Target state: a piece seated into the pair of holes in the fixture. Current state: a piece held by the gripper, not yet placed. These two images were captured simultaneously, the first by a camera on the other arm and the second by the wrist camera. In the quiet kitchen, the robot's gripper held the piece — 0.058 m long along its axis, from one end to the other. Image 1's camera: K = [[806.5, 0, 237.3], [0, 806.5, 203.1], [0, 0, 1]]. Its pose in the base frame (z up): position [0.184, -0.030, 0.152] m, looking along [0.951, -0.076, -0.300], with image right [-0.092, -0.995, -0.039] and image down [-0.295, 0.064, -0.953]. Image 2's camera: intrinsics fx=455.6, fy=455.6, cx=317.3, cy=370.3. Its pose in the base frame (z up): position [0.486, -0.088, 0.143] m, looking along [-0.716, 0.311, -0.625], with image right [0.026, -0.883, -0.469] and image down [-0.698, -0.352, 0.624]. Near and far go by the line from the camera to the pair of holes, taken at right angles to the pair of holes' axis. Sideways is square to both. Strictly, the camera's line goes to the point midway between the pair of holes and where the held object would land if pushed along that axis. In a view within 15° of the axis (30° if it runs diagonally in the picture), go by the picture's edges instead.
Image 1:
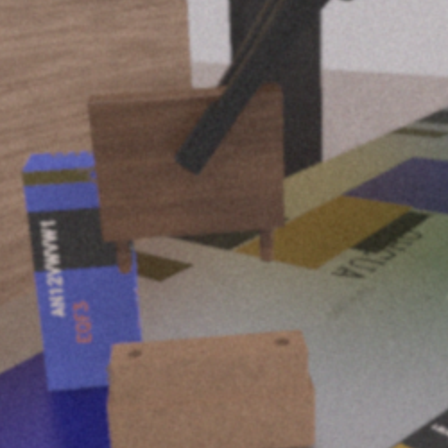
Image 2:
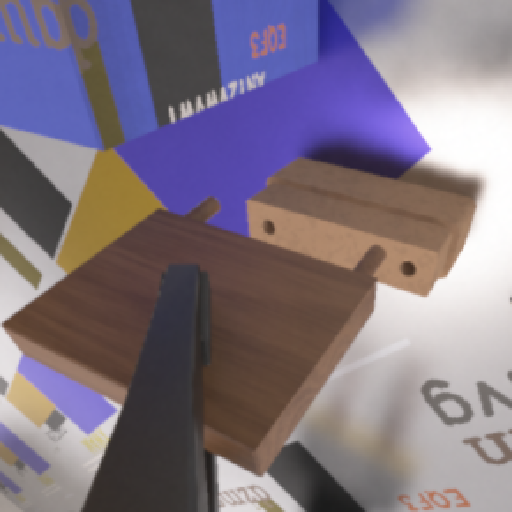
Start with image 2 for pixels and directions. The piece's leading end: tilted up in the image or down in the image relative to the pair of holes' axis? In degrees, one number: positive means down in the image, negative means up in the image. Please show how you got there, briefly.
Leading end at (291, 225)
50 mm back along its center line: (153, 363)
If it were straight, that would be at (148, 345)
The difference has a component of 15.3 px down in the image
At about 5.73 px/mm, that's 15.3 / 5.73 = 2.7 mm
Its back end leans asin(2.7 / 50) = 3° that way, so its leading end points up in the image
Answer: -3
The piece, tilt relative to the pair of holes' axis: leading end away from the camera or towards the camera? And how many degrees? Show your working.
Leading end at (291, 225)
50 mm back along its center line: (153, 363)
If it were straight, that would be at (148, 345)
The difference has a component of 10.5 px away from the camera
At about 2.53 px/mm, that's 10.5 / 2.53 = 4.2 mm
Its back end leans asin(4.2 / 50) = 5° that way, so its leading end points towards the camera
Answer: Towards, 5 deg
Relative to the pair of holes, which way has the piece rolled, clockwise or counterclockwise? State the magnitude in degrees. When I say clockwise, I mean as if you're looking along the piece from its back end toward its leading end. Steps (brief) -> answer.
Across its leading end, its midline runs from (208, 200) to (387, 254)
Matched to the pair of holes, that would run from (208, 200) to (387, 254)
So it's rolled about 0°
Answer: 0 deg
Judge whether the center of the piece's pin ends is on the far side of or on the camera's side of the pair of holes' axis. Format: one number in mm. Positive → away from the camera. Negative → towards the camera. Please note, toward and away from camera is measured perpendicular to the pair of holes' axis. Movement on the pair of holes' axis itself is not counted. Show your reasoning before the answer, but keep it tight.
Image 2: leading end at (291, 225), pair of holes at (334, 247)
Image 1: leading end at (196, 265), pair of holes at (208, 347)
Let g be the gap along the axis, d the offset away from image 2's camera, and s the offset downward in image 2
s ≈ -11.8 mm
In image 2 it looks 3.9 mm out along the axis: 0.62 g + 0.78 d + 0.05 s = 3.9
In image 1 it looks 26.5 mm out along the axis: 0.89 g - 0.37 d - 0.28 s = 26.5
Solving: g = 21.4 mm, d = -11.2 mm
Answer: -11.2
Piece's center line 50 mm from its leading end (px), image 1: (186, 119)
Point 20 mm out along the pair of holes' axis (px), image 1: (205, 289)
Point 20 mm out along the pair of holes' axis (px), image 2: (301, 280)
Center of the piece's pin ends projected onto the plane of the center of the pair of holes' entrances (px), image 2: (330, 192)
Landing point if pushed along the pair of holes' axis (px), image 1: (200, 325)
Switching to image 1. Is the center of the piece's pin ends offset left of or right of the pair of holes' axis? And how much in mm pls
Left, 2.4 mm
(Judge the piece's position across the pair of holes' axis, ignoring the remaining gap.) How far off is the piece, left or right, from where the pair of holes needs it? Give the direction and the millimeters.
2.4 mm left
